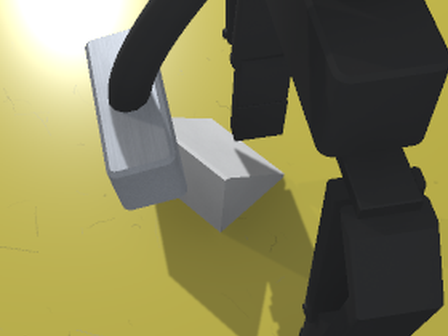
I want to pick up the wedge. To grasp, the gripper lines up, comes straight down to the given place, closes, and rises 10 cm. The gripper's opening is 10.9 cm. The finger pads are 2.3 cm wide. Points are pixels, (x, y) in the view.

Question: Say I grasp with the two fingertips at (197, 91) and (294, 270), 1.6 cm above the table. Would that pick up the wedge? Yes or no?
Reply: Yes
